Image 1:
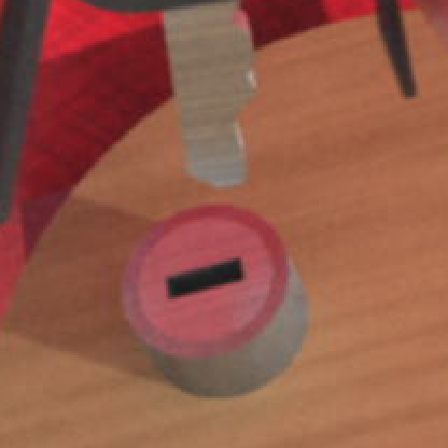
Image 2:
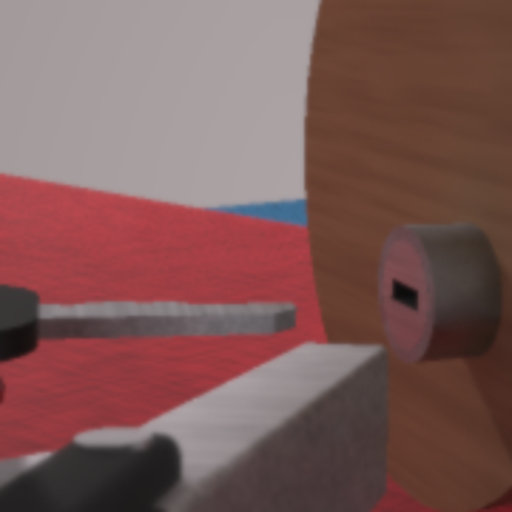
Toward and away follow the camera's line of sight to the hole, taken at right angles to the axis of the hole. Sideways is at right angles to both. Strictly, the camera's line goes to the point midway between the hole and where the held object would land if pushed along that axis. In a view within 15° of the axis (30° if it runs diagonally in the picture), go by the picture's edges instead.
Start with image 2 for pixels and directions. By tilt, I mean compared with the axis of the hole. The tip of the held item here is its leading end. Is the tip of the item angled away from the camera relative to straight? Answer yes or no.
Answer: no
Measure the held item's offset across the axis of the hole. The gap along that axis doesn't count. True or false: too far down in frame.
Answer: True
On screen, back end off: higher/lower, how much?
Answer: Higher, 2.9°
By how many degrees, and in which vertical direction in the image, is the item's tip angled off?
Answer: 2.9° down
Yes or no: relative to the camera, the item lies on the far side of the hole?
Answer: Yes
